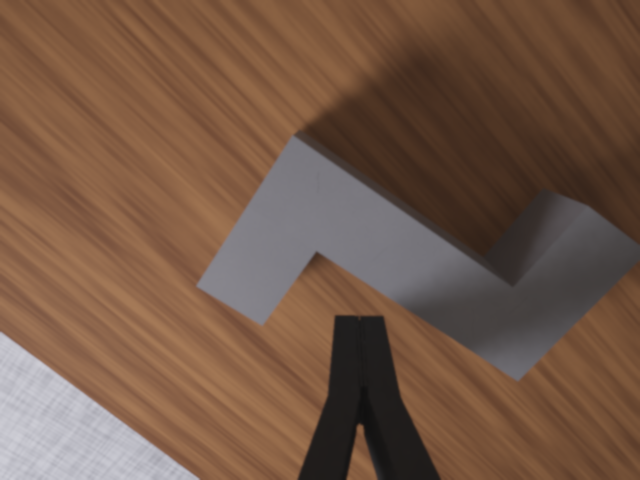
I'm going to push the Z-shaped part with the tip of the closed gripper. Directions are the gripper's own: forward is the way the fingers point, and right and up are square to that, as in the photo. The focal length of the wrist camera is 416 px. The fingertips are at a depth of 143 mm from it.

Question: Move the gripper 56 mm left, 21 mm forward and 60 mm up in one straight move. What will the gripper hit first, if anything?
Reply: The Z-shaped part

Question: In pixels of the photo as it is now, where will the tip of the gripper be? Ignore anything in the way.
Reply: (178, 146)
